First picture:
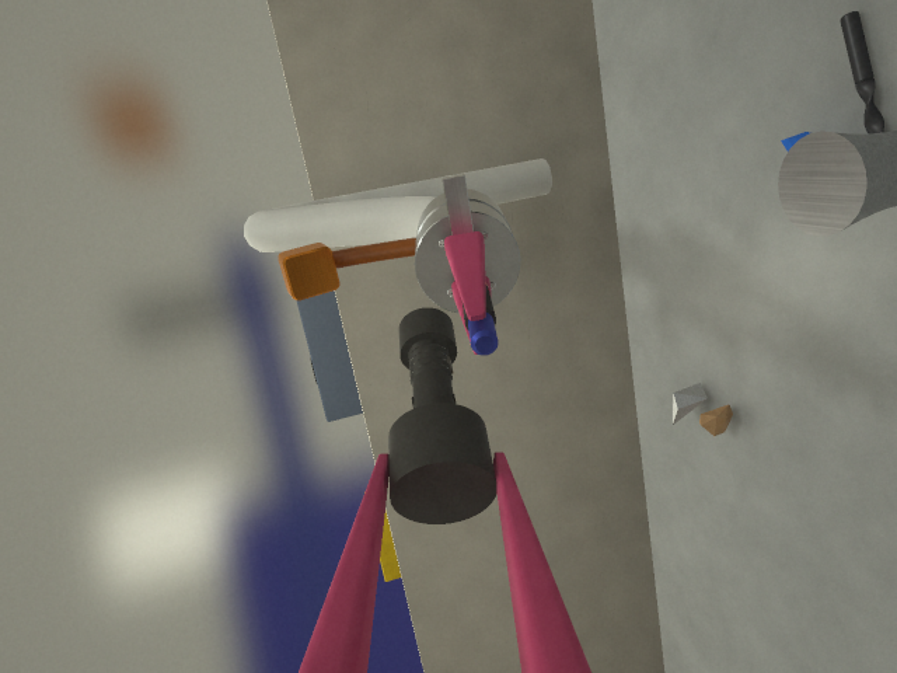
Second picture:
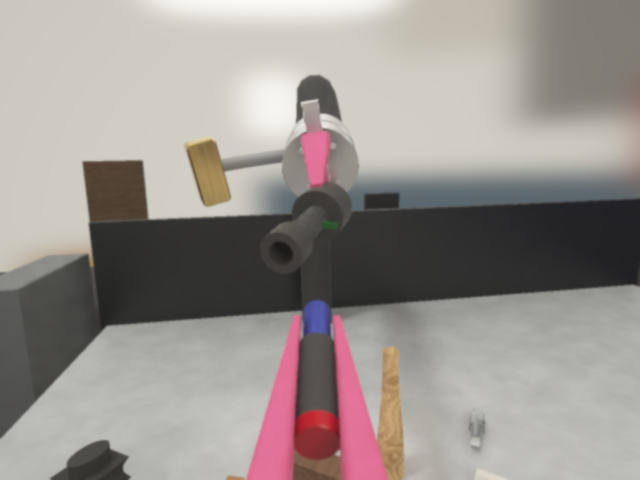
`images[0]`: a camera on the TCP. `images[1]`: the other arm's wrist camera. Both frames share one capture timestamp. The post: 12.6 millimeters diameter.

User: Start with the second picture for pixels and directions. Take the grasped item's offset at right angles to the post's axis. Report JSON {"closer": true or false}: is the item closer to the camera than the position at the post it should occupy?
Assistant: {"closer": true}
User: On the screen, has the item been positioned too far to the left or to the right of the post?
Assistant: It has been positioned too far to the left.
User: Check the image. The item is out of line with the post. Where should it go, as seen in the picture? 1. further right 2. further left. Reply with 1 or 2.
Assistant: 1
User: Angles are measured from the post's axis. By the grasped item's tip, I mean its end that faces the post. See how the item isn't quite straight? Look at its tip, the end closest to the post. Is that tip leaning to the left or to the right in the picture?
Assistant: Left
